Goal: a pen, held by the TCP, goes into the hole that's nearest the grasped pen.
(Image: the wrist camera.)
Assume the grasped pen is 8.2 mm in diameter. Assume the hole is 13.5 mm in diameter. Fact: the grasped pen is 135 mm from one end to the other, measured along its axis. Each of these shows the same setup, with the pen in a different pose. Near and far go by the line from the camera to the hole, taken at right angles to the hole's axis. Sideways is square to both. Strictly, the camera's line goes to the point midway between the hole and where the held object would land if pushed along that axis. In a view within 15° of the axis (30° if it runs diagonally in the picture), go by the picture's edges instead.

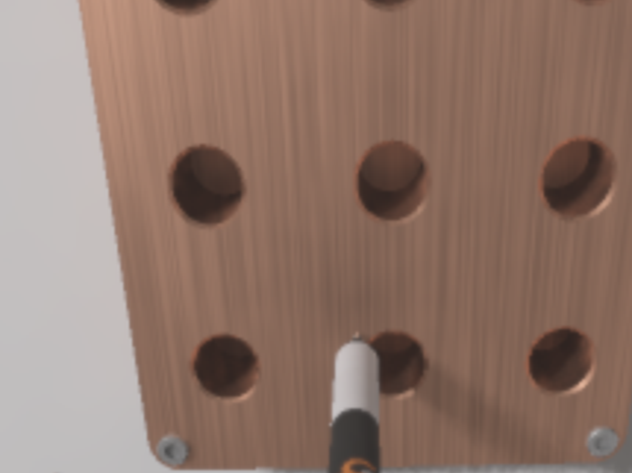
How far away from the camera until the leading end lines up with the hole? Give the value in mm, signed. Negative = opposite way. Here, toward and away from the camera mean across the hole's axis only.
+7.0
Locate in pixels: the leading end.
[357, 335]
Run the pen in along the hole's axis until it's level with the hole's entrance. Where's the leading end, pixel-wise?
[357, 333]
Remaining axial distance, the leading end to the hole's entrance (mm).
1.1 mm

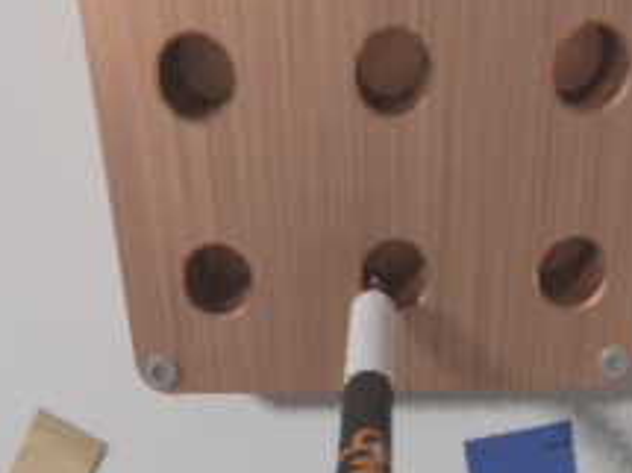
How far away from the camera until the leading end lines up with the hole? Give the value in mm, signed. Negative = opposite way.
0.0
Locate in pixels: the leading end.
[374, 279]
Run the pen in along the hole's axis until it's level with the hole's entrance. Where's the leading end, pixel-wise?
[374, 279]
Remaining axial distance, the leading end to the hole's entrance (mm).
0.2 mm

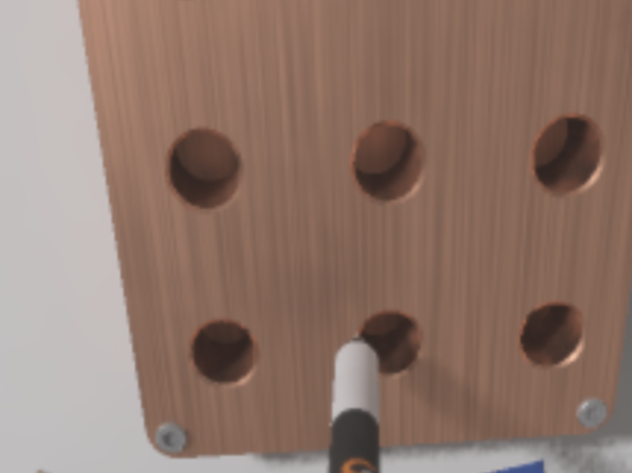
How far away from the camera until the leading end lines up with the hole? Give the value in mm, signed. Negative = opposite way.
+6.4
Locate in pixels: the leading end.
[357, 335]
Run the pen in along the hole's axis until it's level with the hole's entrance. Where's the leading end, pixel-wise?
[354, 325]
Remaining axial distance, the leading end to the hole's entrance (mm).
6.2 mm

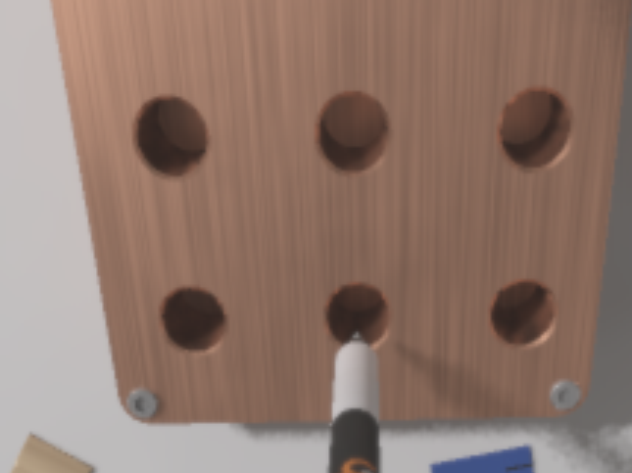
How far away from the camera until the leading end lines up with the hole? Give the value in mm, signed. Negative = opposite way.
0.0
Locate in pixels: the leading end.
[357, 335]
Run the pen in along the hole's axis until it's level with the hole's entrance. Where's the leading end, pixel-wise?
[357, 318]
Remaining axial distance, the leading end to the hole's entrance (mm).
10.7 mm

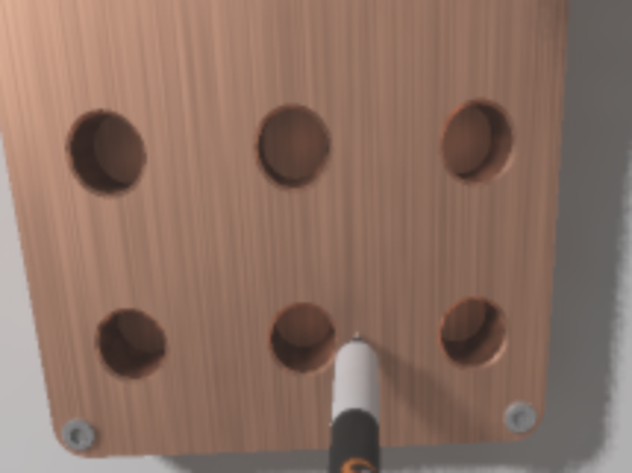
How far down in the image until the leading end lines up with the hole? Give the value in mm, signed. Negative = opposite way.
+1.1
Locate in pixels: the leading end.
[357, 335]
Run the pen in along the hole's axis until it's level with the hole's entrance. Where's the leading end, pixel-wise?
[357, 334]
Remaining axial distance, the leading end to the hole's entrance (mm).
Can't tell exactly from nearly end-on: roughly 0 to 5 mm. A side view would settle it.

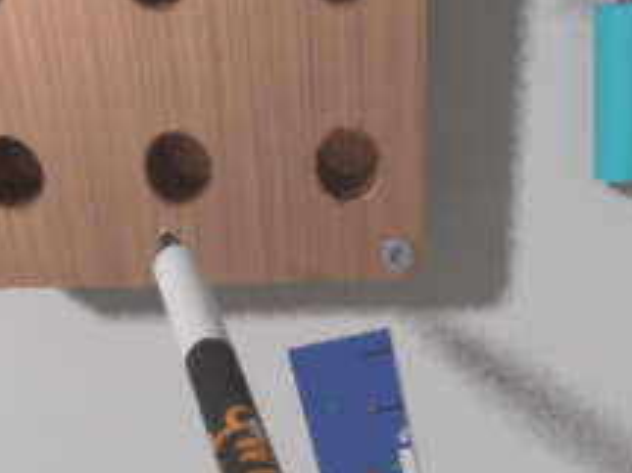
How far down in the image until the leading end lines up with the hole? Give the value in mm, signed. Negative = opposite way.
-4.3
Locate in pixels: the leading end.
[163, 228]
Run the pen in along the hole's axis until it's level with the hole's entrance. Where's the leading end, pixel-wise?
[185, 193]
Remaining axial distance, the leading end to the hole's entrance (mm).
Can't tell exactly from nearly end-on: roughly 8 to 33 mm. A side view would settle it.

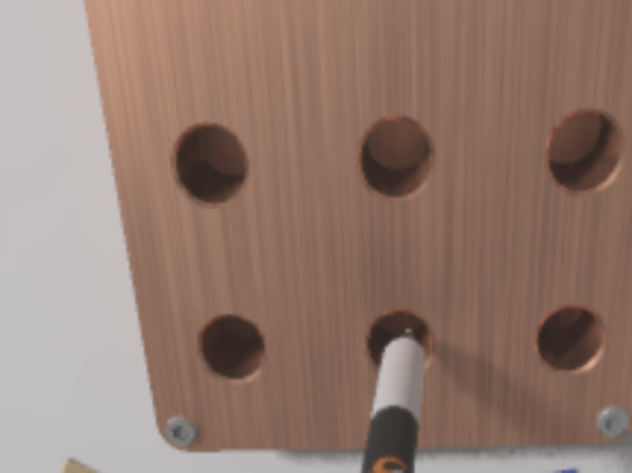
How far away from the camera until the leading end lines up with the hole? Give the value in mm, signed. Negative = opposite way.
+3.8
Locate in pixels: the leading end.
[408, 331]
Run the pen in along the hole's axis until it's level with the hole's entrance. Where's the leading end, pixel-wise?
[408, 327]
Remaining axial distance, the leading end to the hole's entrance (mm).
2.5 mm

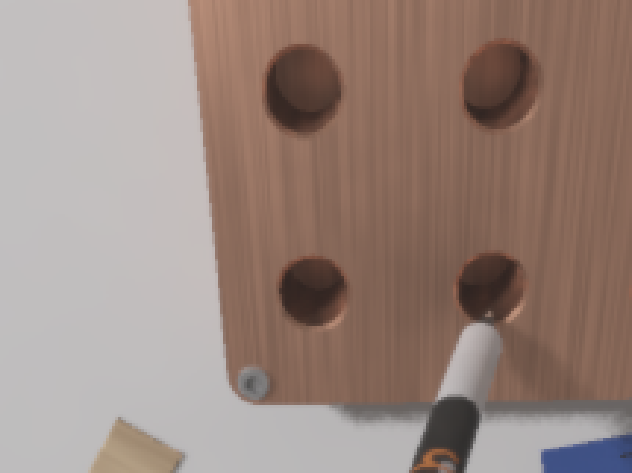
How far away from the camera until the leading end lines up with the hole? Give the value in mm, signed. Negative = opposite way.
-4.2
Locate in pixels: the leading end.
[490, 314]
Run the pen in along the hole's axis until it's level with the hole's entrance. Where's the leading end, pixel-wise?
[489, 313]
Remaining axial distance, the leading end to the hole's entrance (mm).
0.9 mm
